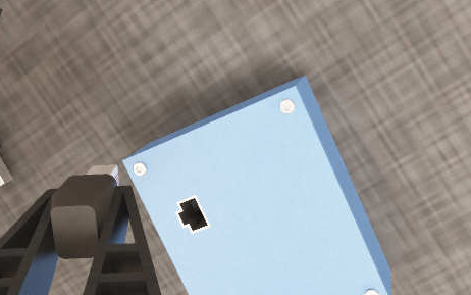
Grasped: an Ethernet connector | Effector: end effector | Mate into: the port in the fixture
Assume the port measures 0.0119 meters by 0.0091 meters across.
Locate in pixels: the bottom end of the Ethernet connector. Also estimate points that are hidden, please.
(107, 185)

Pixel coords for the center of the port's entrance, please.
(193, 214)

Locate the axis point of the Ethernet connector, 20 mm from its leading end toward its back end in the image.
(89, 212)

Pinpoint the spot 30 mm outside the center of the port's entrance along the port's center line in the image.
(168, 244)

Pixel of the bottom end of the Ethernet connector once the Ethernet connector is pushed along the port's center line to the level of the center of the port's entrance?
(182, 131)

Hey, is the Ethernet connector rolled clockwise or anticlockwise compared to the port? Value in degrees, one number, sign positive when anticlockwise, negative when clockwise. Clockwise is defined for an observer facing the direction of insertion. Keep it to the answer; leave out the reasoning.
-22

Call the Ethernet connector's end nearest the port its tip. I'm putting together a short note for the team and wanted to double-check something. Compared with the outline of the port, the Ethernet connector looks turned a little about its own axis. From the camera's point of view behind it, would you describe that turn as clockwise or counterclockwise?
Clockwise

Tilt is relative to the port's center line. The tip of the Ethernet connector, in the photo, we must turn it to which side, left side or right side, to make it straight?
right

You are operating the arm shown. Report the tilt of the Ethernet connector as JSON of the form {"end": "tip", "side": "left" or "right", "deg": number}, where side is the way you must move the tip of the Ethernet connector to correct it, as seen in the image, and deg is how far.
{"end": "tip", "side": "right", "deg": 11}

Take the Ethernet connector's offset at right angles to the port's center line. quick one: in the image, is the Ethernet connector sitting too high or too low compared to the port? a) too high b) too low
a

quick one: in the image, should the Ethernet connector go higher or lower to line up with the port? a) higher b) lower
b
